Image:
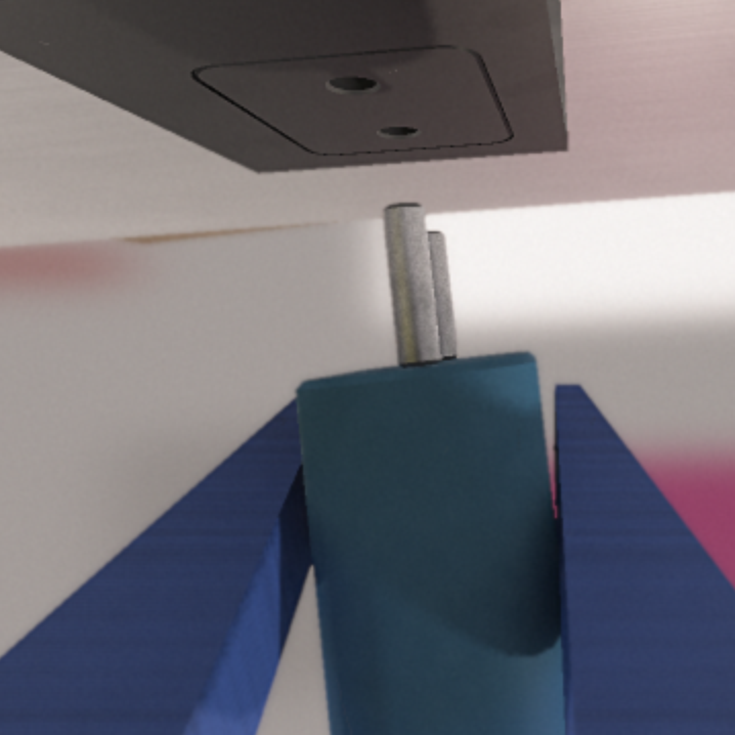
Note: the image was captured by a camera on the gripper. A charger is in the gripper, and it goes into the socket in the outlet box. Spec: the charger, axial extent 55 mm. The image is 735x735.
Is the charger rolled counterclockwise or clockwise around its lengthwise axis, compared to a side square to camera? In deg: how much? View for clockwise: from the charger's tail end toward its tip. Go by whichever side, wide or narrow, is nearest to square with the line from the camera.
counterclockwise, 8 degrees

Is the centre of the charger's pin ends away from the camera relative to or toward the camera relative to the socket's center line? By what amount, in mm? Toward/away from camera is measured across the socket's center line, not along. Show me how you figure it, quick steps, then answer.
Tip at [416, 220], socket at [378, 112]
Gap along the axis ≈ 14.3 mm
Pushed straight in, it lands at [411, 97]
Its miss has a component of 14.6 px toward the camera
Scale that way ≈ 2.66 px/mm
Offset = 14.6 / 2.66 = 5.5 mm
So: toward, 5.5 mm

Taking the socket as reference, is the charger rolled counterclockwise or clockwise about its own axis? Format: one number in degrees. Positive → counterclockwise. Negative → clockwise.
-5

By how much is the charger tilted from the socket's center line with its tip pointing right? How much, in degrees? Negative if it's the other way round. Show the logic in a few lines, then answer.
Tip at [416, 220]
50 mm back along its center line: [465, 665]
If it were straight, that would be at [436, 667]
The difference has a component of 28.4 px right
At about 9.1 px/mm, that's 28.4 / 9.1 = 3.1 mm
Its tail end leans asin(3.1 / 50) = 4° that way, so its tip points left
So: -4

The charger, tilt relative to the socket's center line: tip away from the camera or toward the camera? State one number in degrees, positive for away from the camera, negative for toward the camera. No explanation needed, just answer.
1
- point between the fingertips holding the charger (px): [448, 418]
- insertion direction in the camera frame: [-0.05, -1.00, 0.05]
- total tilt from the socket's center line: 4 degrees
